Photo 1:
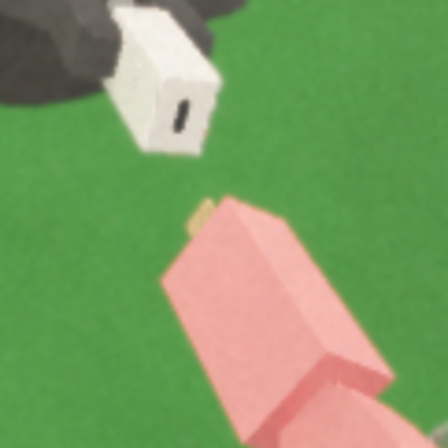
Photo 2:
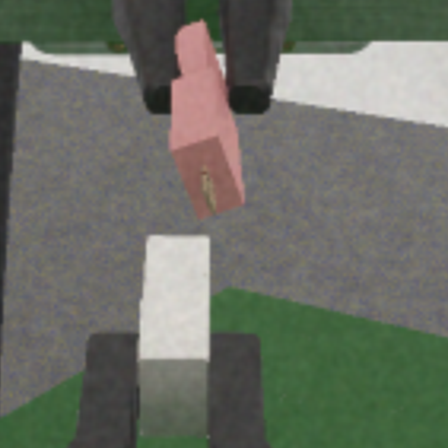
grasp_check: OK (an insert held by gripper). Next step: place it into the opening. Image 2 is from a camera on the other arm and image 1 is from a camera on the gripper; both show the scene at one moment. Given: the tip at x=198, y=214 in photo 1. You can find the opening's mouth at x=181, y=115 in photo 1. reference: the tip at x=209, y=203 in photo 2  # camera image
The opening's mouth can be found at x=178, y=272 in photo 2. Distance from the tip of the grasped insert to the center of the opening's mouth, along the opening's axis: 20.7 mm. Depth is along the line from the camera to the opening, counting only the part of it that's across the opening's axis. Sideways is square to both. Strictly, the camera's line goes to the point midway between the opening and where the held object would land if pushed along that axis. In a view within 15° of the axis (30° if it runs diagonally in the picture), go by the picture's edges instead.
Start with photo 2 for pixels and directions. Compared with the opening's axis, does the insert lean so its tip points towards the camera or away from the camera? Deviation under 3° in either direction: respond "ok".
ok
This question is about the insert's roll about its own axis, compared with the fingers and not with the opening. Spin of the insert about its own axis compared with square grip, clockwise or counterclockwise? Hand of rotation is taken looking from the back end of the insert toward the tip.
Clockwise
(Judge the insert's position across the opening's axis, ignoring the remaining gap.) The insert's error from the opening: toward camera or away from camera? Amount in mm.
Away from camera, 2.4 mm.
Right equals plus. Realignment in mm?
-3.6 mm
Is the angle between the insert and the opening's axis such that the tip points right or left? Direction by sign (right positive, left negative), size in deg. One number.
1
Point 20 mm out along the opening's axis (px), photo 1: x=235, y=193
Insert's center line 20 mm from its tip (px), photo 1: x=266, y=326
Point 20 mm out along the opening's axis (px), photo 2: x=182, y=189
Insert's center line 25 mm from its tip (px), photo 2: x=205, y=125
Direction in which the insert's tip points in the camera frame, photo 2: [0.03, 0.54, -0.84]
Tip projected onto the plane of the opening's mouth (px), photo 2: x=208, y=289
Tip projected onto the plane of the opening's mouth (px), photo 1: x=147, y=131
